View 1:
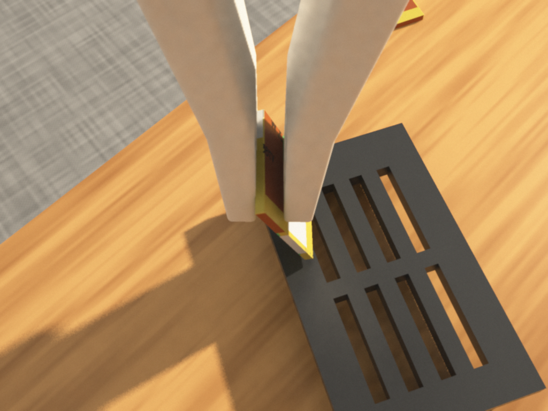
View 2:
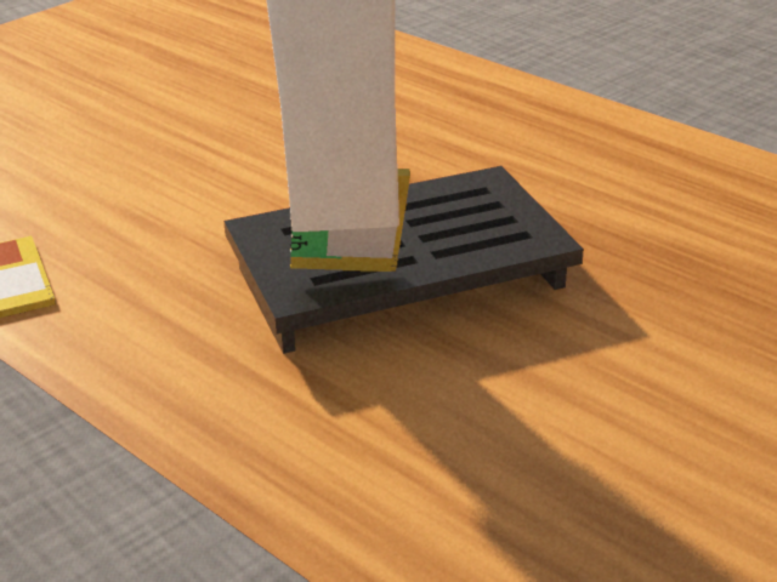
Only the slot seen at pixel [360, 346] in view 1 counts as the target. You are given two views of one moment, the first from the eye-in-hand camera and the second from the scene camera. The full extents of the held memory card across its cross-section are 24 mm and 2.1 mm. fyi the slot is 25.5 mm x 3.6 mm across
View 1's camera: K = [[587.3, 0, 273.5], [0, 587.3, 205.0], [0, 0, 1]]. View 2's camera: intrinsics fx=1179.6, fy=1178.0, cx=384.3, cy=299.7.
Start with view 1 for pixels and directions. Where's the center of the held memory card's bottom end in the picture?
(307, 214)
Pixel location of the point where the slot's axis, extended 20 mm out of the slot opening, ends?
(368, 319)
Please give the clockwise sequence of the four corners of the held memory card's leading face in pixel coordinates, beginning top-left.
(301, 172), (309, 170), (313, 258), (305, 259)
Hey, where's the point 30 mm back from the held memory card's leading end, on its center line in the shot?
(262, 163)
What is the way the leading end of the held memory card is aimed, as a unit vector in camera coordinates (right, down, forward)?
[0.36, 0.37, 0.86]
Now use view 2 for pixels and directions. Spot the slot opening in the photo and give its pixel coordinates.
(482, 244)
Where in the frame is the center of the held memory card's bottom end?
(343, 267)
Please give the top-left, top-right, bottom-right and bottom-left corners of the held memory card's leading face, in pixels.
(290, 261), (395, 265), (395, 272), (290, 268)
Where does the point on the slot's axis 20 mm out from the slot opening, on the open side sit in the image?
(484, 170)
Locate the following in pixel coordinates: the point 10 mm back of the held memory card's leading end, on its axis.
(345, 238)
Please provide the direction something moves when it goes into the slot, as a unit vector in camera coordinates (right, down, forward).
[0.02, 0.82, 0.57]
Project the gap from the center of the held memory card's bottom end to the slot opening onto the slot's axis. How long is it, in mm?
2.4 mm
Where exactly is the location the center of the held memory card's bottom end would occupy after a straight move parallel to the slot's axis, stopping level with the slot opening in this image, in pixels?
(343, 276)
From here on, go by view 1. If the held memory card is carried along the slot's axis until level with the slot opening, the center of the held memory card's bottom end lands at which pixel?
(307, 218)
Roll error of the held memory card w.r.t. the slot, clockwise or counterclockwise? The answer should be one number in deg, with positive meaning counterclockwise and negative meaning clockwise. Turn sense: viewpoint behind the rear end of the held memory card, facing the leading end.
-18
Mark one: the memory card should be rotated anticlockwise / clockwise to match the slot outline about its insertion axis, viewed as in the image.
anticlockwise
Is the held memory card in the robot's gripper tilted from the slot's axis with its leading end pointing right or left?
Right
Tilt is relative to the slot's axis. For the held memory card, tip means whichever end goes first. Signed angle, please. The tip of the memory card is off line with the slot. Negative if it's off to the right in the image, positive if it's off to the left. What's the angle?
-17°
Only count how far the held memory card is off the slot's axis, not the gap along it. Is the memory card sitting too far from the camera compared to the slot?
Yes
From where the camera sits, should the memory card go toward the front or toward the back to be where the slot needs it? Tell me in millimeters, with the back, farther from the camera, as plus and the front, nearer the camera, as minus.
-31.5 mm
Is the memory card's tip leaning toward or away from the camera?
It's leaning away from the camera.
